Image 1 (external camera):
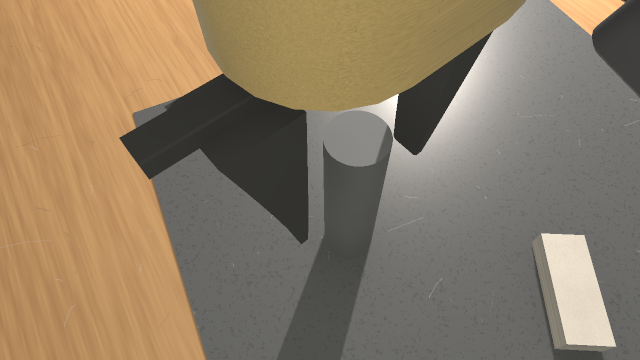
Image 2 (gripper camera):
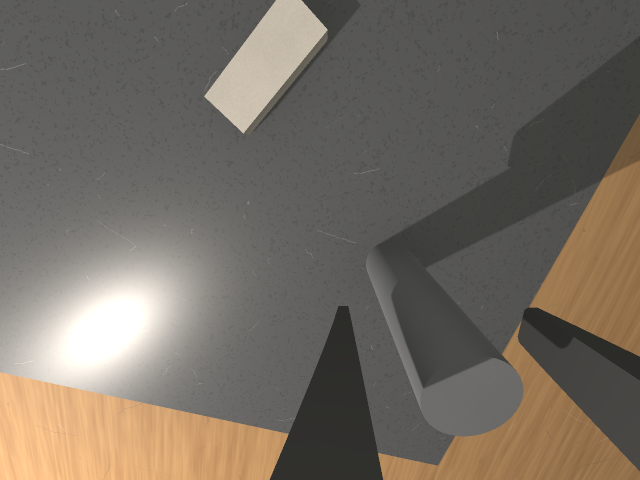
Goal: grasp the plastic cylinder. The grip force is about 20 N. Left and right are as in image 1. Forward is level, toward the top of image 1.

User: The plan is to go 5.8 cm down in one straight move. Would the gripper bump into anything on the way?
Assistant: Yes.
